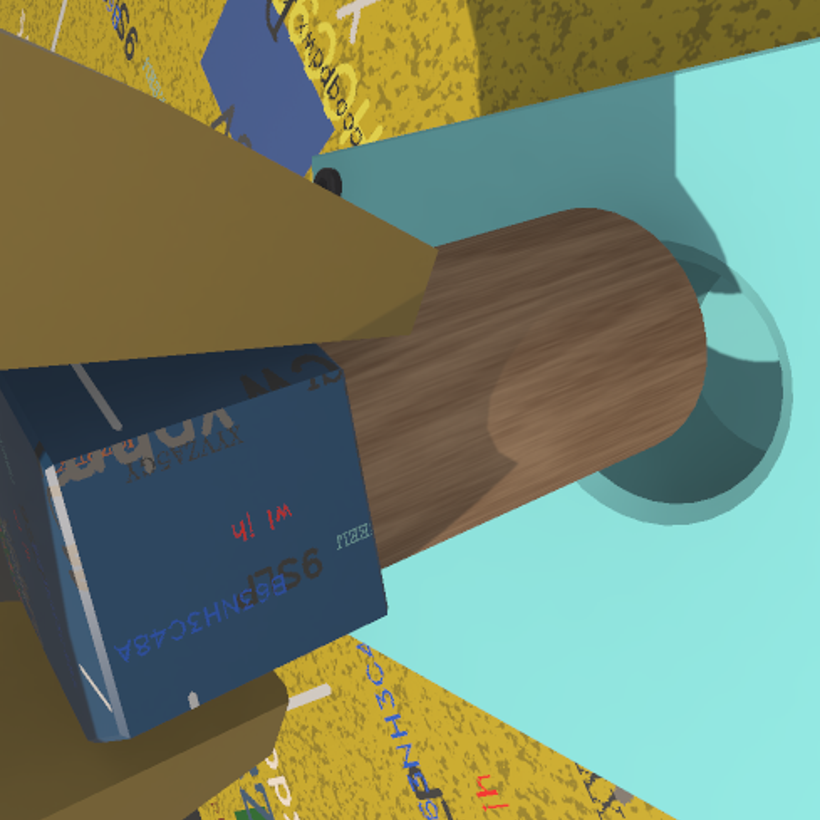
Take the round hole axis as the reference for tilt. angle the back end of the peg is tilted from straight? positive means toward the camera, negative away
-5°
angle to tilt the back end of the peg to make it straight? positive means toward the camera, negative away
+5°
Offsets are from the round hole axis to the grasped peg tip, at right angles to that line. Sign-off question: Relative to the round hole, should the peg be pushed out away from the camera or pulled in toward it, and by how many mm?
In toward the camera, 1.2 mm
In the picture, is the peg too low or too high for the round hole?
It's too high in the picture.
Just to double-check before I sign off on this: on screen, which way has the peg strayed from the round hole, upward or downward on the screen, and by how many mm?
Upward, 6.9 mm
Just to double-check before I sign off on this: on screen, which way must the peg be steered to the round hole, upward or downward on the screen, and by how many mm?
Downward, 6.9 mm
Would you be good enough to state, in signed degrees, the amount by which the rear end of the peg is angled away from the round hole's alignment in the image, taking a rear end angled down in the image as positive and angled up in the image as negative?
+8°
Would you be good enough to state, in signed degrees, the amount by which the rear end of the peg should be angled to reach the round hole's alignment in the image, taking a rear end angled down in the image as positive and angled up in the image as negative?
-8°
